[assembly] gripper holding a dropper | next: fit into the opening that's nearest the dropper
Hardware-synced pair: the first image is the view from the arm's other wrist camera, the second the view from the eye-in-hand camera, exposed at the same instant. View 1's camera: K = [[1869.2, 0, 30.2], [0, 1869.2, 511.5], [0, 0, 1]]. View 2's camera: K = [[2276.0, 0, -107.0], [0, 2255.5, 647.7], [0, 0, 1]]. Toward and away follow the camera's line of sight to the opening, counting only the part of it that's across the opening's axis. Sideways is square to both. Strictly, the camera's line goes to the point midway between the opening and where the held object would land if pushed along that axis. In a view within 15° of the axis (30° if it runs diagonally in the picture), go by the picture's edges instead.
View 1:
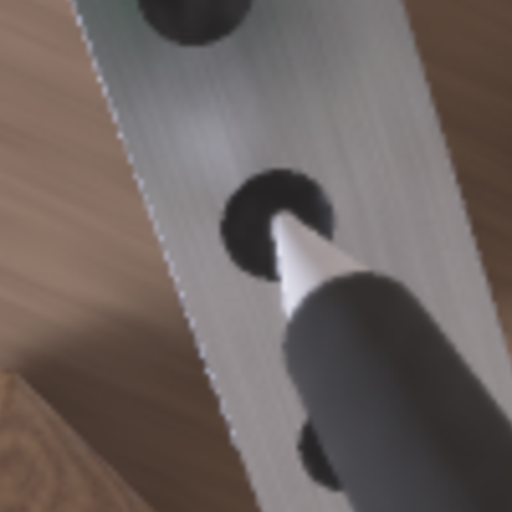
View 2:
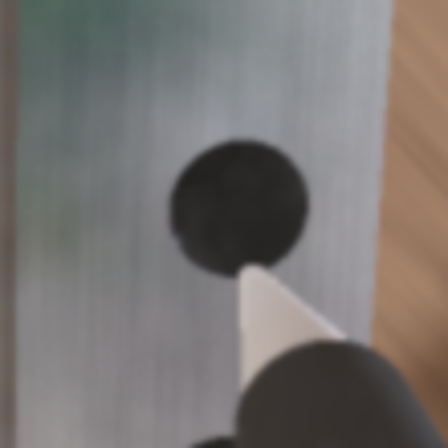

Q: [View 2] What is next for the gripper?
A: Shift the dropper 2.1 mm right and 2.9 mm toward the camera. Then push it straight in.
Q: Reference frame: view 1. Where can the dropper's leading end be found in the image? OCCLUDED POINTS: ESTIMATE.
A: (283, 222)
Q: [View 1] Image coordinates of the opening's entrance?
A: (277, 225)
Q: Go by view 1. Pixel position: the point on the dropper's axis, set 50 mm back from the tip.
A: (370, 366)
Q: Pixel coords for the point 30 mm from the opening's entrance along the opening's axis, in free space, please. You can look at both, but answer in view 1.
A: (314, 300)
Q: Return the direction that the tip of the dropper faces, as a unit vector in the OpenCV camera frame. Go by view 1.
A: [-0.02, -0.39, 0.92]
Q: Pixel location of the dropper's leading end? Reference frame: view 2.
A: (252, 278)
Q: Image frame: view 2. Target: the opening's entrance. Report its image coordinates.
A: (238, 209)
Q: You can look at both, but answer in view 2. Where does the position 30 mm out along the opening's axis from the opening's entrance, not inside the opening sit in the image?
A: (287, 288)
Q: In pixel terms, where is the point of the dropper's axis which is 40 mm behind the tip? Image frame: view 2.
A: (317, 410)
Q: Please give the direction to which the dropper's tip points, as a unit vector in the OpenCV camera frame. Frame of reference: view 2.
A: [0.02, -0.40, 0.92]
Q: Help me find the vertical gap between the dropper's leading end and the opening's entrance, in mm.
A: 12.2 mm
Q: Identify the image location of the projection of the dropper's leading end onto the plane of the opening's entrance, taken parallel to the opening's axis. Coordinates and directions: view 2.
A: (234, 246)
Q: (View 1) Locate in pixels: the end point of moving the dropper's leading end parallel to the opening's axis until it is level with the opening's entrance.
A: (270, 196)
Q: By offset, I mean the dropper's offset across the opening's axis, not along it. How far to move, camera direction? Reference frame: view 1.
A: 3.5 mm away from the camera.
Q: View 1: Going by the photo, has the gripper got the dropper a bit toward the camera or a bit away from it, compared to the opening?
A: A bit toward the camera, 3.5 mm.
